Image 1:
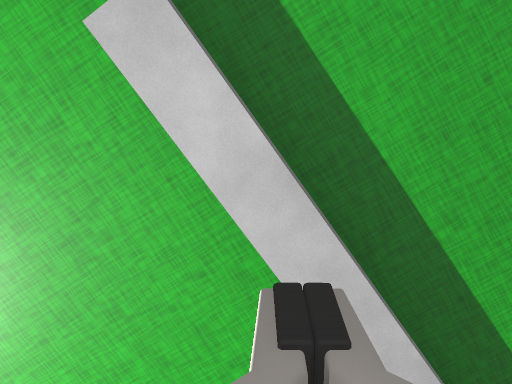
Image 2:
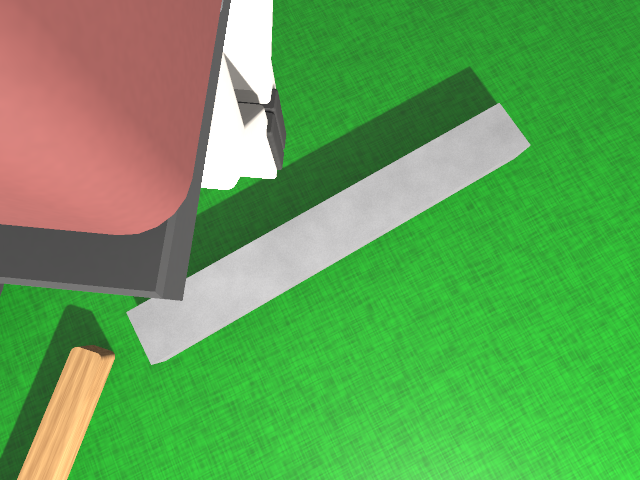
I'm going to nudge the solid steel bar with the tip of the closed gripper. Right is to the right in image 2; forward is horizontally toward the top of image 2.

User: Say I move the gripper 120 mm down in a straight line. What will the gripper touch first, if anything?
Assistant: Nothing
